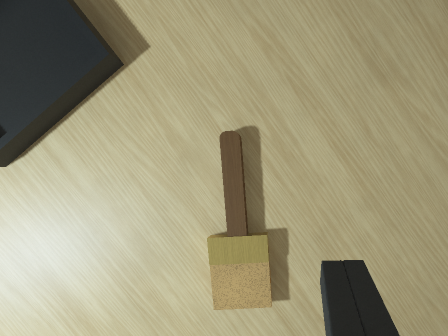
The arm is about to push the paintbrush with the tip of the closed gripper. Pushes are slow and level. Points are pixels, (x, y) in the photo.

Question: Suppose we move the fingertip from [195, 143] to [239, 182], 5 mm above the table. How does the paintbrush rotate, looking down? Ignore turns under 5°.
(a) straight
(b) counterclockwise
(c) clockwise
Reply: c
